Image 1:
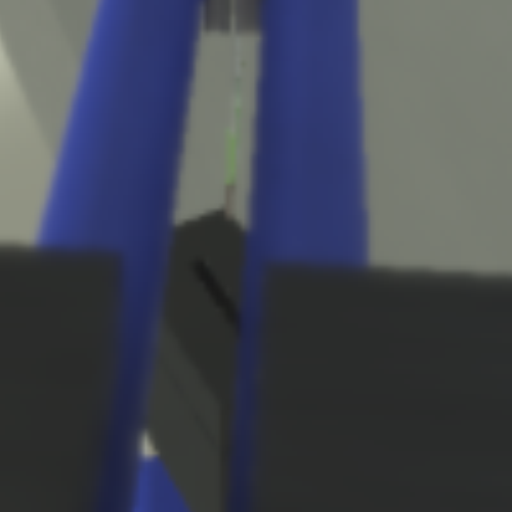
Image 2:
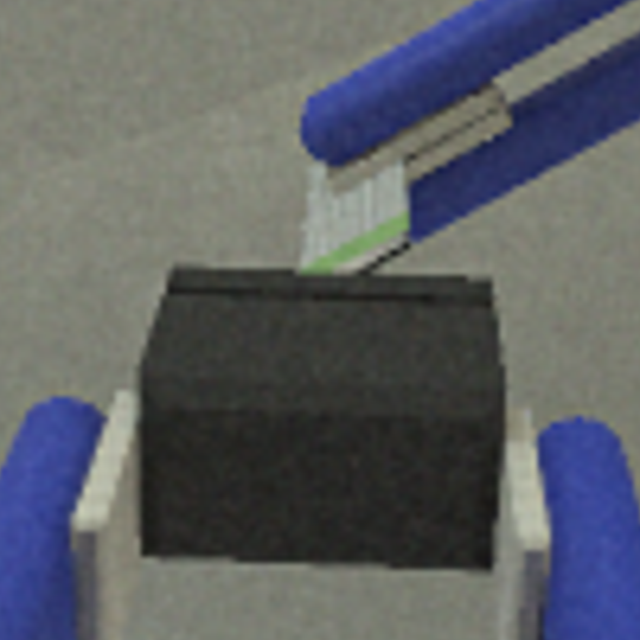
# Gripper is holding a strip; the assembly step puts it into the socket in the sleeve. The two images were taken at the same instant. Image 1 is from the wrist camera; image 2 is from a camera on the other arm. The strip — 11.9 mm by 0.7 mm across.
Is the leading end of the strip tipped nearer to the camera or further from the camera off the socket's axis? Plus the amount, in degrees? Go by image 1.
Nearer, 2 degrees
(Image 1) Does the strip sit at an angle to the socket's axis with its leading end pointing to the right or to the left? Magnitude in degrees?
Left, 1 degree
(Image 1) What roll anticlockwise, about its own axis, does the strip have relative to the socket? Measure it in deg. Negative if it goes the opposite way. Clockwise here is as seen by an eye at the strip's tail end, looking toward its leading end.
-32
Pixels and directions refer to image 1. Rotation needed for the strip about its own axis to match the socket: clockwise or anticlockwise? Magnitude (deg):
Anticlockwise, 32 degrees
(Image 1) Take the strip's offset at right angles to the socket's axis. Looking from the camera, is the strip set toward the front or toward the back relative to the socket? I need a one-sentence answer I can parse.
It is set toward the front.
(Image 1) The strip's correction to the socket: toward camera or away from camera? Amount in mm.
Away from camera, 1 mm.
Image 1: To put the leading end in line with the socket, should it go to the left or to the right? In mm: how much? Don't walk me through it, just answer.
Left, 1 mm
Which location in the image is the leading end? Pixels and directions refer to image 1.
(231, 177)
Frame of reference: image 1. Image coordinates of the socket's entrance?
(223, 299)
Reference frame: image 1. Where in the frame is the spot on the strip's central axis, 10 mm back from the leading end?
(235, 96)
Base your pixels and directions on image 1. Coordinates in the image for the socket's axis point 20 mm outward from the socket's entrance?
(225, 154)
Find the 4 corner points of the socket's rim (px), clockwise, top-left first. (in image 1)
(190, 263), (202, 258), (258, 337), (245, 342)
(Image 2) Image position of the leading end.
(353, 275)
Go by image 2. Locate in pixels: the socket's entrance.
(329, 353)
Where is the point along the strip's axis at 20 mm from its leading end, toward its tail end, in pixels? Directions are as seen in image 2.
(354, 213)
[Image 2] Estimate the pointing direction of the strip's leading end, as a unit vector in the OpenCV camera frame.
[-0.02, 0.37, -0.93]
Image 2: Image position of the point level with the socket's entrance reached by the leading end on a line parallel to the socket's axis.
(348, 353)
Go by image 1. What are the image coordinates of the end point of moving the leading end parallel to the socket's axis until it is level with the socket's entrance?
(229, 309)
